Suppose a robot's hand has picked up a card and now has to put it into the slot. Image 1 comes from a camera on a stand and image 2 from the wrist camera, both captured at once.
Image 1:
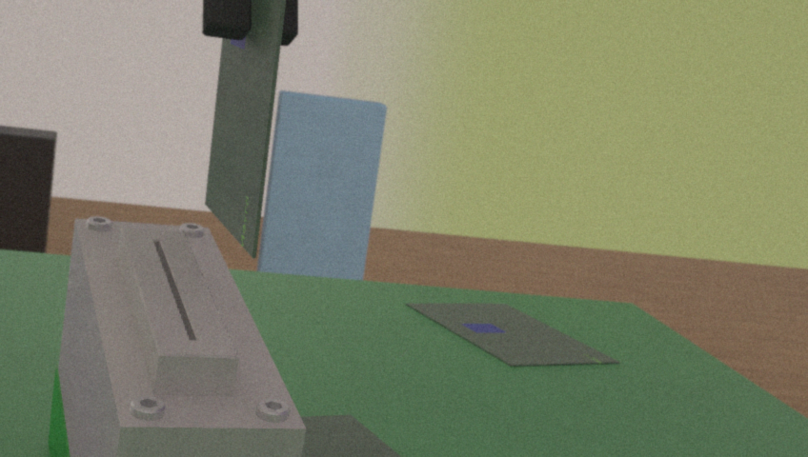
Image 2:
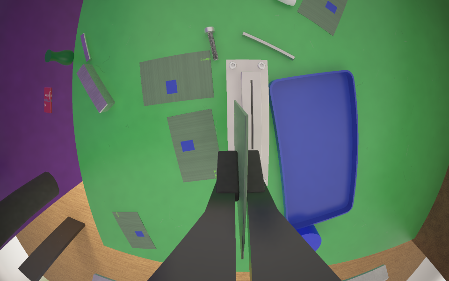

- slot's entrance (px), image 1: x=173, y=285
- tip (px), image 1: x=228, y=229
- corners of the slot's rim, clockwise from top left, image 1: x=154, y=241, x=160, y=241, x=196, y=337, x=189, y=337
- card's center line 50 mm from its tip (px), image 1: x=252, y=11
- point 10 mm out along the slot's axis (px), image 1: x=179, y=242
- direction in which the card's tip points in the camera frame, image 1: [-0.13, 0.97, 0.19]
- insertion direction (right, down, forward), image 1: [-0.19, 0.93, 0.31]
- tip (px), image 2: x=234, y=136
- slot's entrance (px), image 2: x=252, y=114
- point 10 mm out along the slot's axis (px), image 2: x=253, y=114
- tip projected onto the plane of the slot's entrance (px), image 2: x=234, y=135
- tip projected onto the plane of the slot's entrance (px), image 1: x=223, y=261
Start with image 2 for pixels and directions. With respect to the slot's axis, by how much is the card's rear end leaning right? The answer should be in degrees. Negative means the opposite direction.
1
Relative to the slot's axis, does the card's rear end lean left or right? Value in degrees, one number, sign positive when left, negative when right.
-1
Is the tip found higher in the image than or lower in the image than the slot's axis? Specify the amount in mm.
lower, 16 mm
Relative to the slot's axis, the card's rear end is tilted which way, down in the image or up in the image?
down
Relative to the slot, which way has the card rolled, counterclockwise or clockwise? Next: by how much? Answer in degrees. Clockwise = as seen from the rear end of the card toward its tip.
0°
